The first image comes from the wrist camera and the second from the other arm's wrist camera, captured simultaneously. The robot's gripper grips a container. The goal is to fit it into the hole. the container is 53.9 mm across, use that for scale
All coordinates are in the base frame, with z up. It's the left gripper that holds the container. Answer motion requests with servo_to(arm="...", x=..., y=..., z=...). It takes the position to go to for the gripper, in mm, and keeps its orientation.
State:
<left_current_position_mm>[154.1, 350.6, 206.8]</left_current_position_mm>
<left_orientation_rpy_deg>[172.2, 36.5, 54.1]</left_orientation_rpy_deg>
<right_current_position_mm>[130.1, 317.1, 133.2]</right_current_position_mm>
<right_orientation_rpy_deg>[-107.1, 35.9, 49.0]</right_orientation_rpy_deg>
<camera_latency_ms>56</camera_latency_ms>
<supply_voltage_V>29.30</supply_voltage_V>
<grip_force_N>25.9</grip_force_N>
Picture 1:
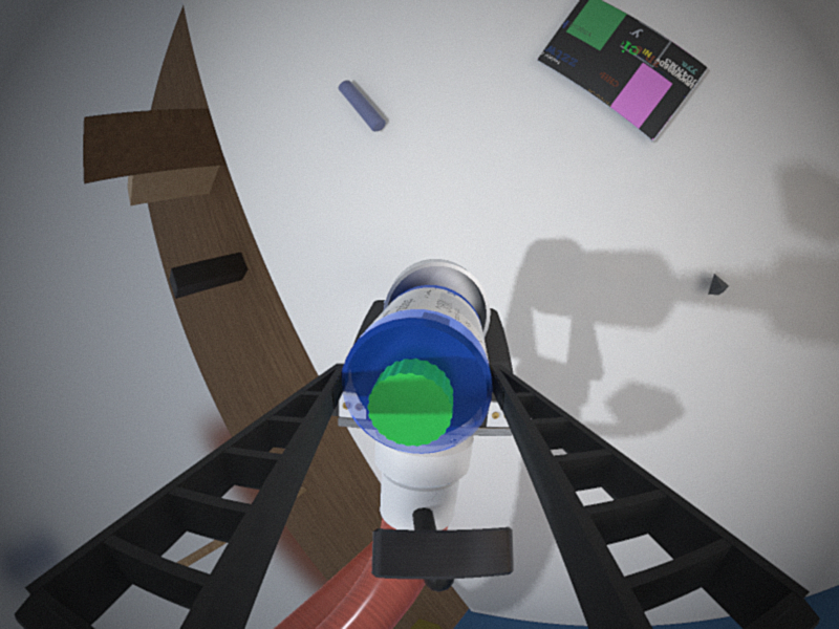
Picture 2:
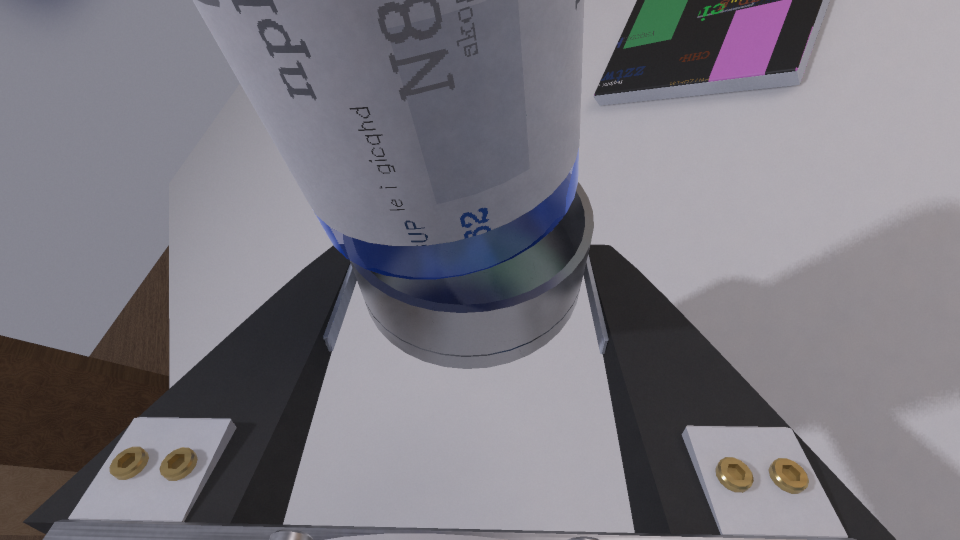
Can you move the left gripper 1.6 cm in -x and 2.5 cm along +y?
servo_to(arm="left", x=138.1, y=375.6, z=206.8)
